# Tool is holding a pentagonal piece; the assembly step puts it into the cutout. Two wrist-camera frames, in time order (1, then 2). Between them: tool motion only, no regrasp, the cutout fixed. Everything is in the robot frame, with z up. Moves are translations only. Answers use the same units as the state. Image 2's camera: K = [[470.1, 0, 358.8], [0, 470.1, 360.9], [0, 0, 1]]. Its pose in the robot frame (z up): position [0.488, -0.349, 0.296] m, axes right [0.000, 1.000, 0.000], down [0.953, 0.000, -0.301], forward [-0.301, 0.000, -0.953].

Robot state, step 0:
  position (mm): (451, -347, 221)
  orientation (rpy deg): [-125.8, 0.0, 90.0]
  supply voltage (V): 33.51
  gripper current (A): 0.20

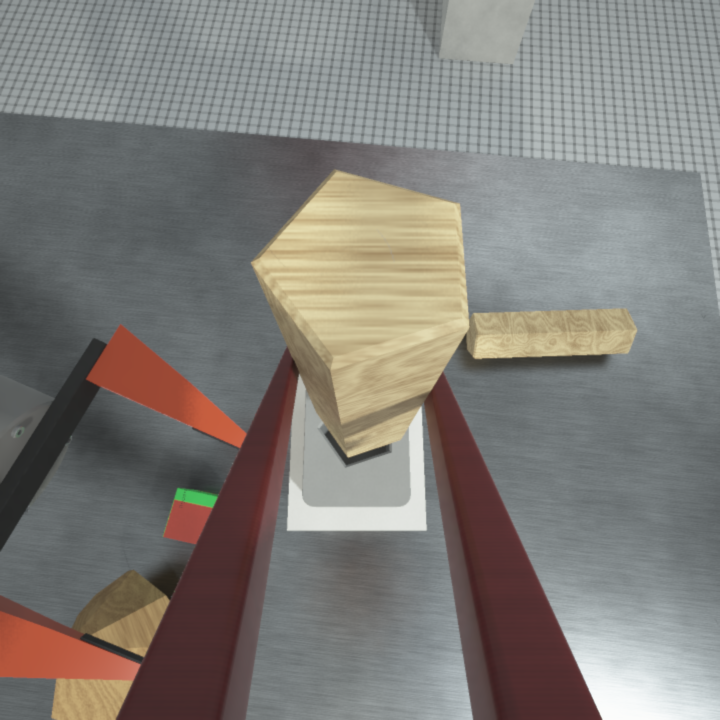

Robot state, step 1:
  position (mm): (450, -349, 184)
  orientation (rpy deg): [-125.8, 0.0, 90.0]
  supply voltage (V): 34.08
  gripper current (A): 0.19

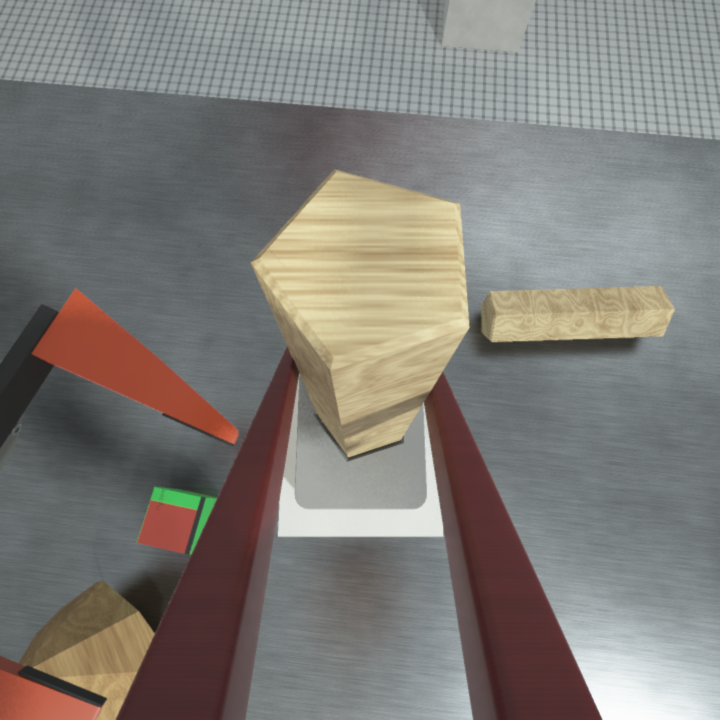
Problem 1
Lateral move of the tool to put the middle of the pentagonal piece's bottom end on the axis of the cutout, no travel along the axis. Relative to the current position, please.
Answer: (0, 0, 0)
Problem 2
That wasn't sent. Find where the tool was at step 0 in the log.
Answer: (451, -347, 221)
